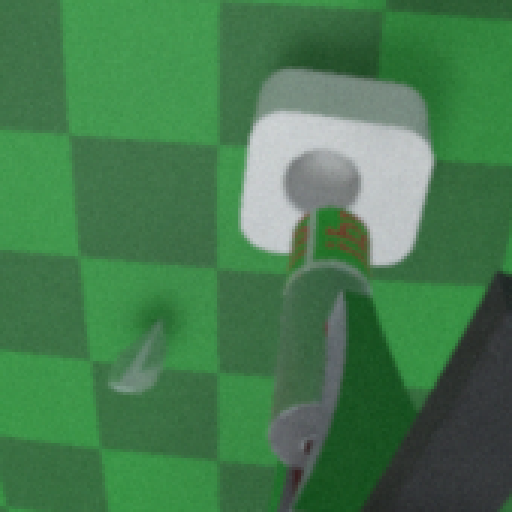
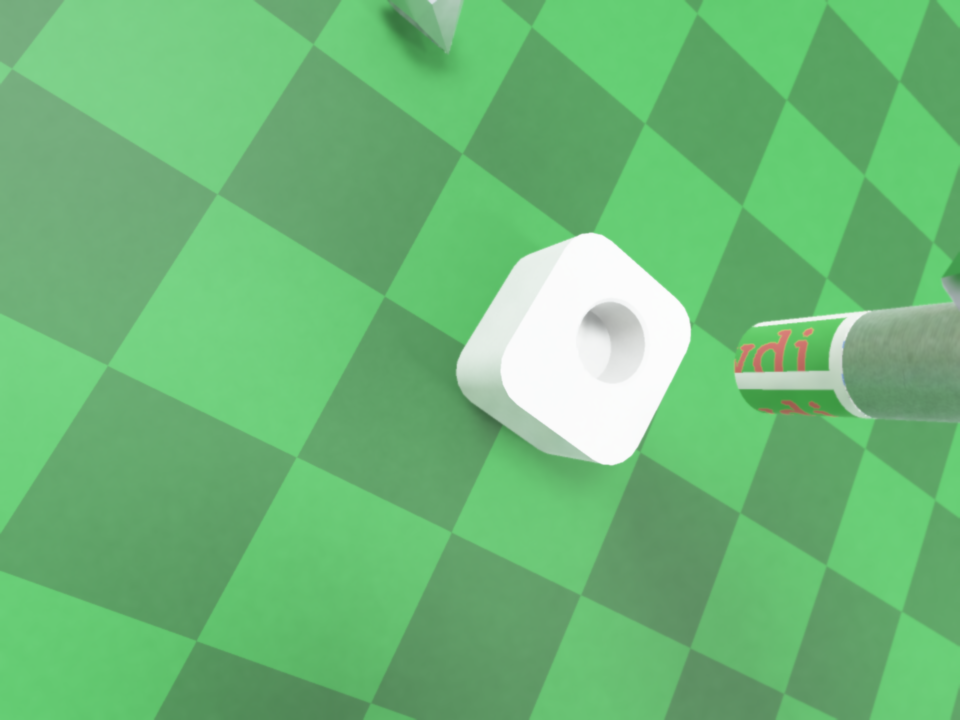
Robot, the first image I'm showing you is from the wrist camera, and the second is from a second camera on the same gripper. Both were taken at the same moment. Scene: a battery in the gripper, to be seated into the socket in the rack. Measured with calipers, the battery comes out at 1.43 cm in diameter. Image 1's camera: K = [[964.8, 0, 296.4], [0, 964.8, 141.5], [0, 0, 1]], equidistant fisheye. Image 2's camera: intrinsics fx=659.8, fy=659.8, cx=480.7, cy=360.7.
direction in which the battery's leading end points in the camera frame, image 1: [0.06, -0.48, 0.88]
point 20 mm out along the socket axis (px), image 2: (684, 335)
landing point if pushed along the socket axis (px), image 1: (336, 152)
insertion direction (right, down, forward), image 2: [-0.41, 0.03, 0.91]
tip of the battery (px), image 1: (331, 239)
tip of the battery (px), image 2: (766, 367)
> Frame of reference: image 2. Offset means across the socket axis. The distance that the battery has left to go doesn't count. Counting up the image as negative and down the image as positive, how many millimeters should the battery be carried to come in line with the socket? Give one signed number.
-6.1 mm
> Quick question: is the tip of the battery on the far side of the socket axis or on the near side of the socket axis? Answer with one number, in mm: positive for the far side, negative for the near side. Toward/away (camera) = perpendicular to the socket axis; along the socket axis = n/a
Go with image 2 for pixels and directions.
5.5
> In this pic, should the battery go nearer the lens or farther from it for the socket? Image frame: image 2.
Nearer
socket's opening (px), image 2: (614, 342)
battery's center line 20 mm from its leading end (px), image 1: (327, 308)
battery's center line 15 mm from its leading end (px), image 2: (855, 365)
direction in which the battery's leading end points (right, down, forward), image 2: [-0.41, 0.03, 0.91]
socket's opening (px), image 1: (322, 184)
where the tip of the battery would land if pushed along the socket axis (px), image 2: (638, 371)
